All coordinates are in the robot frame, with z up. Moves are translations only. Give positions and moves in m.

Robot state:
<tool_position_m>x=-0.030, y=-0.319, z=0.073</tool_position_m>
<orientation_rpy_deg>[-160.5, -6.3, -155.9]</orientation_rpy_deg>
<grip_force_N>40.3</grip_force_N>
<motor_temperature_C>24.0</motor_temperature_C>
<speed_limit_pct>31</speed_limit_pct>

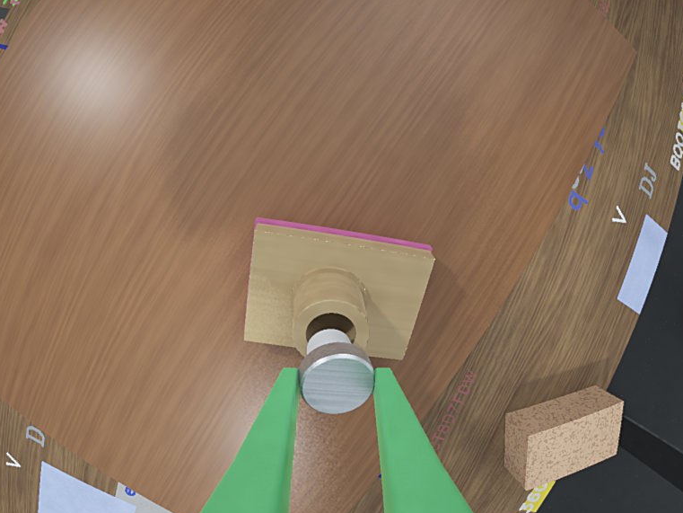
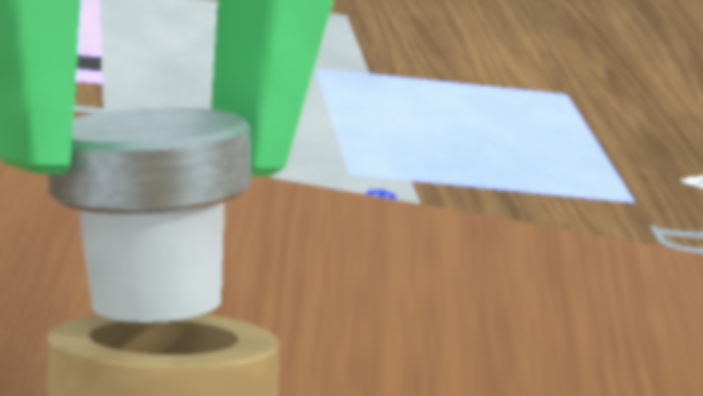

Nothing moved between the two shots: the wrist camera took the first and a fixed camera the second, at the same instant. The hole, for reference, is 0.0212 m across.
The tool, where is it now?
x=-0.030, y=-0.319, z=0.073
